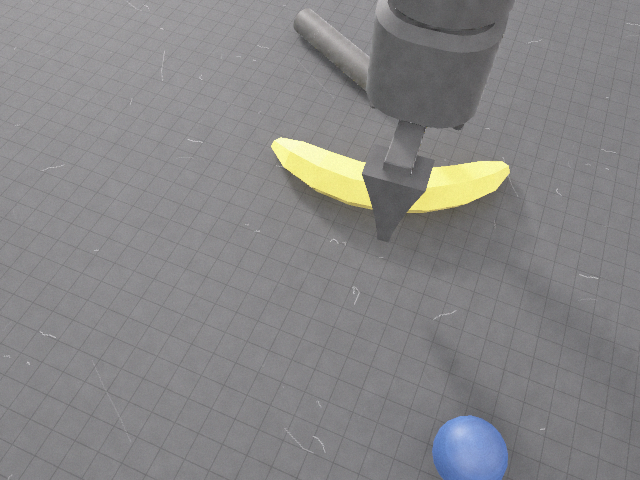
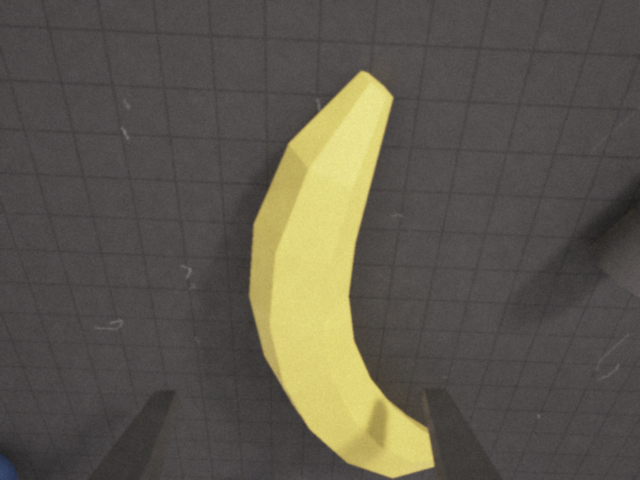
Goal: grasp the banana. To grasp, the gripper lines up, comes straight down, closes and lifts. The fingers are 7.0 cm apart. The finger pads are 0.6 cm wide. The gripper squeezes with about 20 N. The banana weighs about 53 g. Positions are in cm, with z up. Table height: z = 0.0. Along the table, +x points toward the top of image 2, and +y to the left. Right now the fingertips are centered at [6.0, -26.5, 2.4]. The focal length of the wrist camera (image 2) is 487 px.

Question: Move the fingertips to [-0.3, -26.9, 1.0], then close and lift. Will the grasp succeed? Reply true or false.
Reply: false
